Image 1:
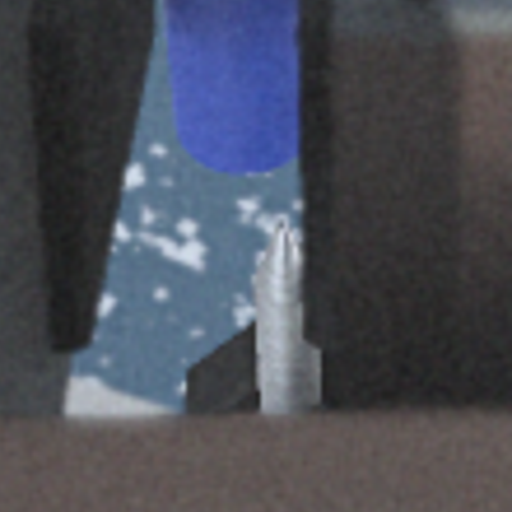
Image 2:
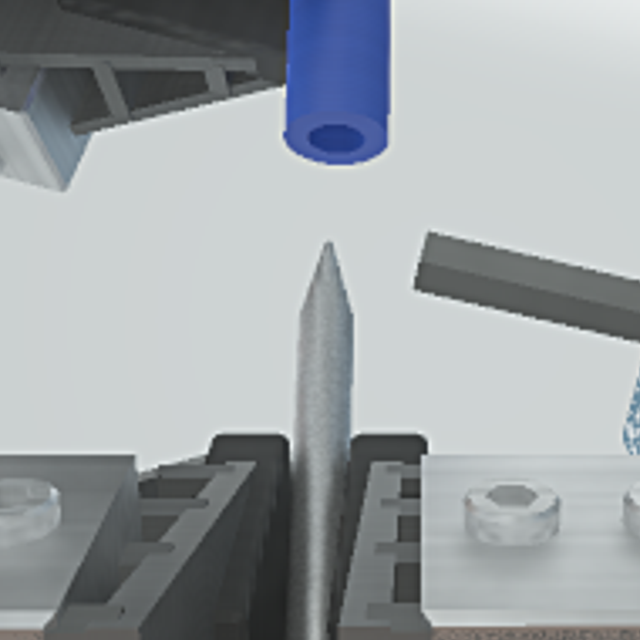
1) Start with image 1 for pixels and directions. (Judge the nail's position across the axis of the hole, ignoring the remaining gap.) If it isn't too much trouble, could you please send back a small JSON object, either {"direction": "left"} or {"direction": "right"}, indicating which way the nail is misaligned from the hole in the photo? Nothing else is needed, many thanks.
{"direction": "right"}
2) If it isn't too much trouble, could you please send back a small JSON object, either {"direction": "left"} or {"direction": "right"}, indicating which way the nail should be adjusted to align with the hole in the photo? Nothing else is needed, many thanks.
{"direction": "left"}
